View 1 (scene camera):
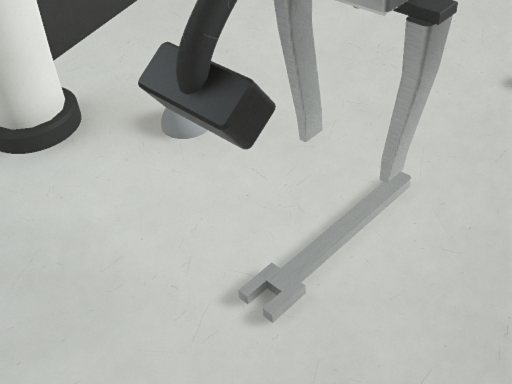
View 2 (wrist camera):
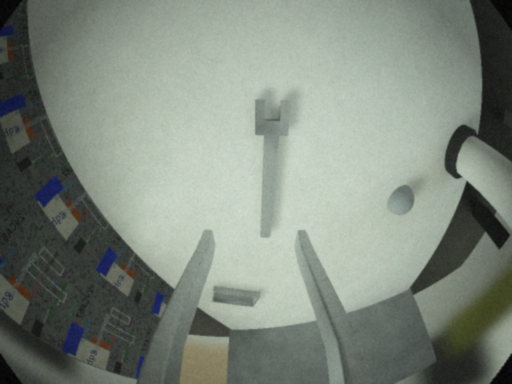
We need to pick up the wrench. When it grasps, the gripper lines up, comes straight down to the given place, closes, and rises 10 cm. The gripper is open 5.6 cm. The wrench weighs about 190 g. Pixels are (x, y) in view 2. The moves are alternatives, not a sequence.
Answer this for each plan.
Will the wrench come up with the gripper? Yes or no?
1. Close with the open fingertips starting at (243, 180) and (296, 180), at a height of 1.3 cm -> No
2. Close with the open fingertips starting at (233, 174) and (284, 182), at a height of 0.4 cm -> Yes
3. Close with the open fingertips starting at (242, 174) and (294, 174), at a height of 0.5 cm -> Yes
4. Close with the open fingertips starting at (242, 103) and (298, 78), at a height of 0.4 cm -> No
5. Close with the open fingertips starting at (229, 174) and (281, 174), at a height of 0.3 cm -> Yes
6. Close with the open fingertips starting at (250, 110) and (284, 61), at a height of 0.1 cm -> No
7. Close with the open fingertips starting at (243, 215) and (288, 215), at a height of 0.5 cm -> Yes
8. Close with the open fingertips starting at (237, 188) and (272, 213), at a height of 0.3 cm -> No
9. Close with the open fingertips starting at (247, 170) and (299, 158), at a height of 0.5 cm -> Yes
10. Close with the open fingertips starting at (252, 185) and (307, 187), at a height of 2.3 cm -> No
